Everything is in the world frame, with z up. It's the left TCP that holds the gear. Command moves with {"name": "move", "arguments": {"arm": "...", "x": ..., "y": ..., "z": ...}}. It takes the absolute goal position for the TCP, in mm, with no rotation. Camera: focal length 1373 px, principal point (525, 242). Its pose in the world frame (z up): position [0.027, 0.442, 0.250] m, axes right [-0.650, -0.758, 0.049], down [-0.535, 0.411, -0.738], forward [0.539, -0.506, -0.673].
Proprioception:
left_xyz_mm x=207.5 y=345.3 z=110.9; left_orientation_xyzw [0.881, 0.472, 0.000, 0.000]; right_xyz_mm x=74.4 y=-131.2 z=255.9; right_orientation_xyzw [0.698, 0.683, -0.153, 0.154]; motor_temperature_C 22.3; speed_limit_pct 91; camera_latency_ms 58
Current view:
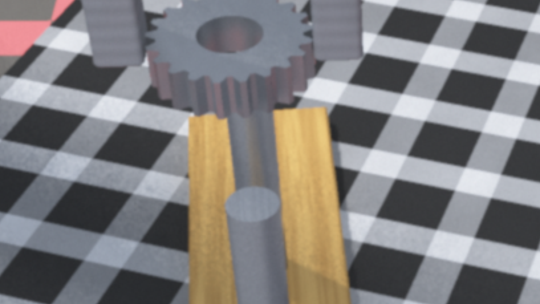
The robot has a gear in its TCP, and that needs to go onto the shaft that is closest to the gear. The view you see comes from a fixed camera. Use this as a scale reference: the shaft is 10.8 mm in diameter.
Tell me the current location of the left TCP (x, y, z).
x=207.5 y=345.3 z=110.9
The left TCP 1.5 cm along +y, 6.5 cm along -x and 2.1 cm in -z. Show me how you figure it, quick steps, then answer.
Now at x=207.5 y=345.3 z=110.9
Move by x=-65.0 y=15.0 z=-21.0
x: 207.5 - 65.0 = 142.5
y: 345.3 + 15.0 = 360.3
z: 110.9 - 21.0 = 89.9
=> {"name": "move", "arguments": {"arm": "left", "x": 142.5, "y": 360.3, "z": 89.9}}
